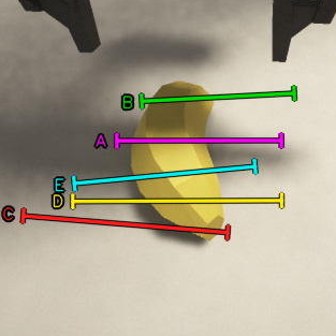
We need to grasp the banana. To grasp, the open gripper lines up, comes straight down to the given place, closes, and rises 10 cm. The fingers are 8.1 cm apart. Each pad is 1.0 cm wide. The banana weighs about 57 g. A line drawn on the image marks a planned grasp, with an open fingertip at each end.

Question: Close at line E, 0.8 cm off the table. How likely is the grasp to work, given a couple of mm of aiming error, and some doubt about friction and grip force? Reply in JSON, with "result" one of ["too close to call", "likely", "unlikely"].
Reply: {"result": "likely"}
